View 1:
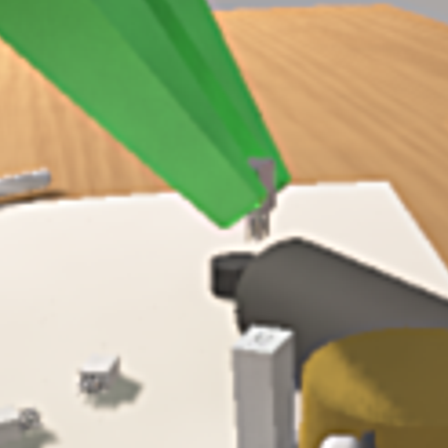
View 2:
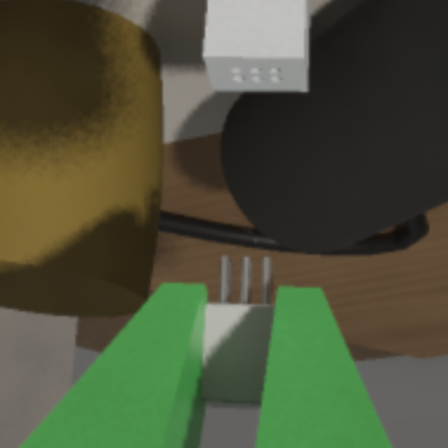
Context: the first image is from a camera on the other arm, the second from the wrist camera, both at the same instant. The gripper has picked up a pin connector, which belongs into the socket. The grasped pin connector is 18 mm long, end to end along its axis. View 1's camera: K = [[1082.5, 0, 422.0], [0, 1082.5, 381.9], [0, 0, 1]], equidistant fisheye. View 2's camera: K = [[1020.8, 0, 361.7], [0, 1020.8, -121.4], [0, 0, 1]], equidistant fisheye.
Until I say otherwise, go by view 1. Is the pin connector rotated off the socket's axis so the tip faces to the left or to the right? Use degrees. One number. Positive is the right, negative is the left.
0
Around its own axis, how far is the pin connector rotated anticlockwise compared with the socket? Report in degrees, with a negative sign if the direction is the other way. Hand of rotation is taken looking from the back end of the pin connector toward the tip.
0
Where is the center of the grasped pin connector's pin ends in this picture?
(257, 238)
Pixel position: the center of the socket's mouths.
(261, 339)
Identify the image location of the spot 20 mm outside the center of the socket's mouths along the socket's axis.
(258, 260)
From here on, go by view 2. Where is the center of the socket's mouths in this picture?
(256, 74)
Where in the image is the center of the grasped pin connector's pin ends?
(247, 260)
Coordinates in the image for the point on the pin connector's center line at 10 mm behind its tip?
(243, 338)
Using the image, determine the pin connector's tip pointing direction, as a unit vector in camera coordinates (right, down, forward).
[0.00, -0.81, 0.59]
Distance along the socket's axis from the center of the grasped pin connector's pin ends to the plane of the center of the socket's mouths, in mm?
25.5 mm
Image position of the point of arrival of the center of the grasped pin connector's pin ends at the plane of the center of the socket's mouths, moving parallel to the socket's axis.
(256, 74)
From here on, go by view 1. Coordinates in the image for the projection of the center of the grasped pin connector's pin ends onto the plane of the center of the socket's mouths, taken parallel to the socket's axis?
(261, 339)
